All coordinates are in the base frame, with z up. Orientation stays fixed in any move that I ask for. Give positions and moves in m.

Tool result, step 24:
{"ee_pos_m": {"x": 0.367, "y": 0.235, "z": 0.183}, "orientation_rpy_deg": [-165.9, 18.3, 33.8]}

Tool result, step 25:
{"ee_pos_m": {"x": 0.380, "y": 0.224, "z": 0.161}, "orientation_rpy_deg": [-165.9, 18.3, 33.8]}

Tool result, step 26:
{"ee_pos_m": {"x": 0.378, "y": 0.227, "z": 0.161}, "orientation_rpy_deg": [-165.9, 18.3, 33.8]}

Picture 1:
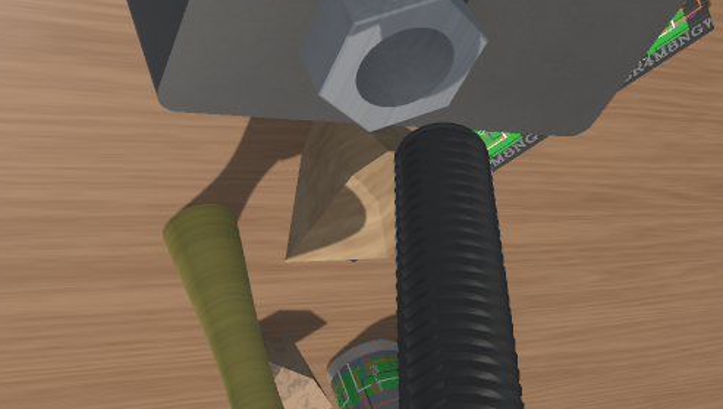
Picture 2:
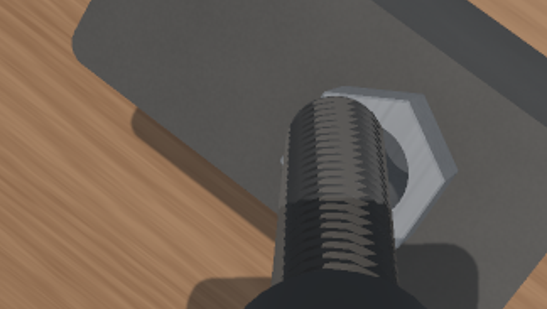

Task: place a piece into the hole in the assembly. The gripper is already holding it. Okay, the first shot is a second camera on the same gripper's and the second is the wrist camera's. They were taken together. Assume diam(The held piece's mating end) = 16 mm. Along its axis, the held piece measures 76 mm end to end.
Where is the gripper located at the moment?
{"x": 0.378, "y": 0.227, "z": 0.161}
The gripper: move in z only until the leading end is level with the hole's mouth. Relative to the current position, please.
{"x": 0.000, "y": 0.000, "z": -0.014}
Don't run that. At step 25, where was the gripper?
{"x": 0.380, "y": 0.224, "z": 0.161}
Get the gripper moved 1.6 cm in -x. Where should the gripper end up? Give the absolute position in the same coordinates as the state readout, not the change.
{"x": 0.362, "y": 0.227, "z": 0.161}
